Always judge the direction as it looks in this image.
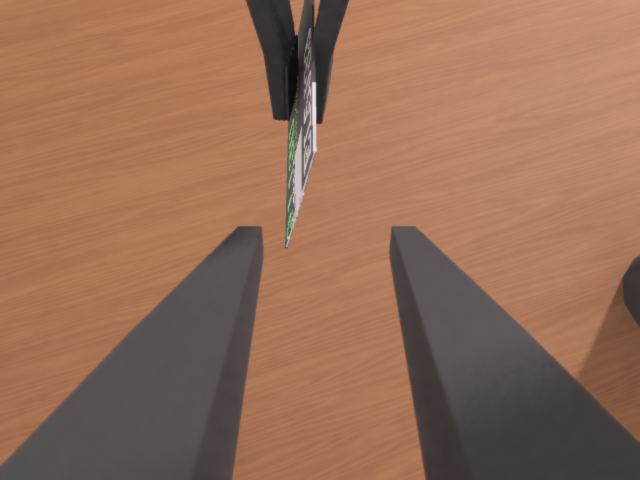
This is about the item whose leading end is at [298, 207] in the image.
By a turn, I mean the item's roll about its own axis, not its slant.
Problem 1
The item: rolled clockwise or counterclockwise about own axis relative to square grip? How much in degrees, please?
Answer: clockwise, 11.4°
